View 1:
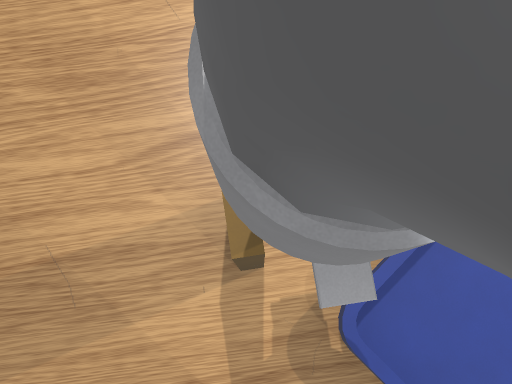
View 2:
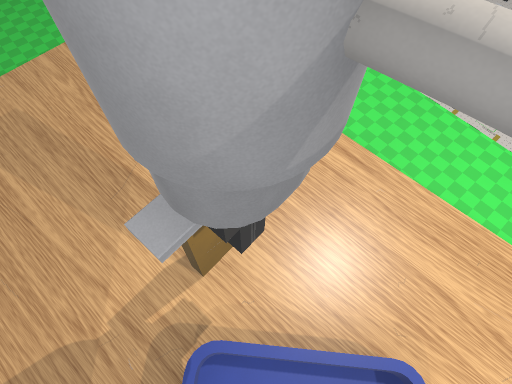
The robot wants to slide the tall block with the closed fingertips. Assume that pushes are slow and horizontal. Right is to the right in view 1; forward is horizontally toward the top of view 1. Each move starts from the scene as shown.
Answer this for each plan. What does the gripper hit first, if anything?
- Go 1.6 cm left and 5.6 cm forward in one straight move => Nothing
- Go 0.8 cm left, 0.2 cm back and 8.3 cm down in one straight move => The tall block
